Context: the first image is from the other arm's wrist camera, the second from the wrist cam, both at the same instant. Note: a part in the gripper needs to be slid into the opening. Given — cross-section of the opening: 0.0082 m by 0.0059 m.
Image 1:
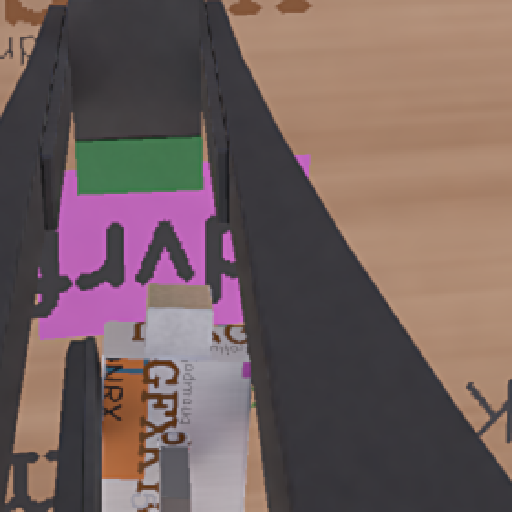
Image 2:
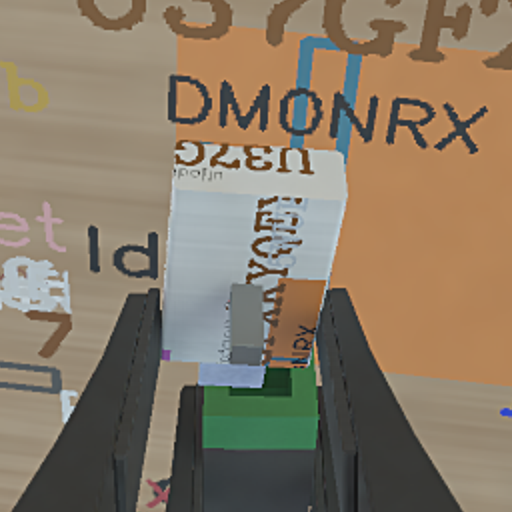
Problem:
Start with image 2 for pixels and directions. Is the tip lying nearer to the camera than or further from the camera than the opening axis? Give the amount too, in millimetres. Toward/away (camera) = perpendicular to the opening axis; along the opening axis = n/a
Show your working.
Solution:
Image 2: tip at (229, 369), opening at (260, 378)
Image 1: tip at (179, 296), opening at (140, 166)
Let g be the gap along the axis, d the offset away from image 2's camera, and s the offset to the right in image 2
s ≈ -3.8 mm
In image 2 it looks 0.9 mm out along the axis: 0.63 g + 0.77 d + 0.01 s = 0.9
In image 1 it looks 14.6 mm out along the axis: 0.88 g - 0.47 d + 0.01 s = 14.6
Solving: g = 12.0 mm, d = -8.6 mm
Final answer: nearer, 8.6 mm

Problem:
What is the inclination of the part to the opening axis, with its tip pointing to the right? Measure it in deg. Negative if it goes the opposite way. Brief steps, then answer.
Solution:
Tip at (229, 369)
30 mm back along its center line: (257, 189)
If it were straight, that would be at (234, 178)
The difference has a component of 23.2 px to the right
At about 9.79 px/mm, that's 23.2 / 9.79 = 2.4 mm
Its tail end leans asin(2.4 / 30) = 5° that way, so its tip points to the left
Final answer: -5

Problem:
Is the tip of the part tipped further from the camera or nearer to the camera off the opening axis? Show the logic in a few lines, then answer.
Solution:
If it were straight, the part would be seen about 40° from end-on
It's seen about 37° from end-on
Its tail end leans 40 - 37 = 3° nearer to the camera, so its tip points further from the camera
Final answer: further

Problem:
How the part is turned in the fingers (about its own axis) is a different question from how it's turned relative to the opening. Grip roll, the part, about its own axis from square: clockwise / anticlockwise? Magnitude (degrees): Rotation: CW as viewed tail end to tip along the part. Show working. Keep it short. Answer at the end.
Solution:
Across its tip, its midline runs from (198, 367) to (261, 370)
Square in the fingers, that would run from (198, 367) to (261, 370)
So it's rolled about 0°
Final answer: 0°

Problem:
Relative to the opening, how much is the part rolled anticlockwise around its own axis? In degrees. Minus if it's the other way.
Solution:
0
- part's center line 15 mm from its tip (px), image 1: (173, 413)
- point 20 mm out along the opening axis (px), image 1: (145, 313)
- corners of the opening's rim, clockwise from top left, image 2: (228, 360), (290, 361), (292, 396), (228, 396)
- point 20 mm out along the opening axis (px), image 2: (265, 270)
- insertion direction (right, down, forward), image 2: [-0.02, 0.78, 0.63]
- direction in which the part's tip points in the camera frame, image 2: [-0.10, 0.74, 0.66]
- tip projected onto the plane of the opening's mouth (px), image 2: (228, 431)
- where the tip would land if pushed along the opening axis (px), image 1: (177, 201)
